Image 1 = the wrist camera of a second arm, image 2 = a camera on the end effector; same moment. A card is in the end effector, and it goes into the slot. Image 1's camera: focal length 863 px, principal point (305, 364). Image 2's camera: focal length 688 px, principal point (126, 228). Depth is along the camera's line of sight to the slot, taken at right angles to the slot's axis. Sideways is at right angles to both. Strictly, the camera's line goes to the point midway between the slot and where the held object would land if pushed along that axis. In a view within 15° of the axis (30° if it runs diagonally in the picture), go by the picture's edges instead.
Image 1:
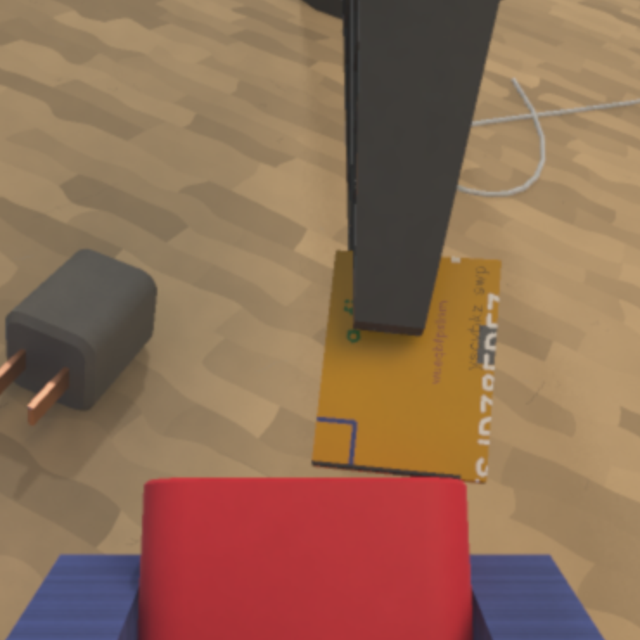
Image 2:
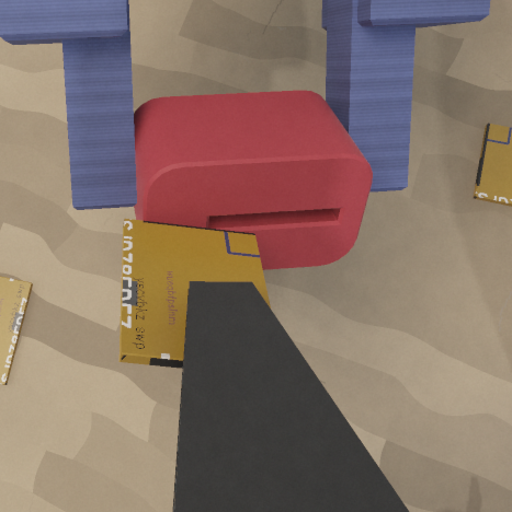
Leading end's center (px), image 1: (397, 475)
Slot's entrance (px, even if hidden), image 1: (278, 486)
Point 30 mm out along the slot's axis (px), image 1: (279, 279)
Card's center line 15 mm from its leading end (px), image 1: (407, 369)
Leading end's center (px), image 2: (188, 229)
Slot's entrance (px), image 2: (275, 220)
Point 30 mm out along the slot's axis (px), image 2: (328, 340)
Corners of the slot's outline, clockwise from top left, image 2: (209, 218), (341, 210), (338, 222), (208, 230)
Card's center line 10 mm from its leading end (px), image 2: (192, 266)
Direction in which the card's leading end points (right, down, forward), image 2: [0.01, -0.62, 0.78]
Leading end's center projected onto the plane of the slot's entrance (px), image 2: (187, 224)
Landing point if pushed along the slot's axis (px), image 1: (397, 486)
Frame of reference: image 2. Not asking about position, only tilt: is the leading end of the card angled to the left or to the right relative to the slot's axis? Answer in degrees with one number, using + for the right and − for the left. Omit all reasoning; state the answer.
6
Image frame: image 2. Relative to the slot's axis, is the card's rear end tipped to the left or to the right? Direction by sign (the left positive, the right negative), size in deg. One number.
6
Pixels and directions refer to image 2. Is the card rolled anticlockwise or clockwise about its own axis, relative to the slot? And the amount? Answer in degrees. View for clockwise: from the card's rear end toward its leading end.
8° clockwise
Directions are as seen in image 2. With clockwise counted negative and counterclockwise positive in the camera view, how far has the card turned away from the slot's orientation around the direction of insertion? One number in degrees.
-8°
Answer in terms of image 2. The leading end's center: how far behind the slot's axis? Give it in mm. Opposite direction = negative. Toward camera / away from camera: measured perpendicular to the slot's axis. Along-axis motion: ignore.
-6.1
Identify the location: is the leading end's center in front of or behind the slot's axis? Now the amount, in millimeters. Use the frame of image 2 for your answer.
6.1 mm in front
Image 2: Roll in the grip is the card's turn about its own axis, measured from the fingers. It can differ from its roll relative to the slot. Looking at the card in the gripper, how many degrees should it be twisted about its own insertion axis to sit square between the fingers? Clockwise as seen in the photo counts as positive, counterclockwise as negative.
-8°
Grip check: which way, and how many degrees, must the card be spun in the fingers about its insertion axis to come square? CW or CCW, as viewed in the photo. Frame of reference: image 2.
CCW 8°
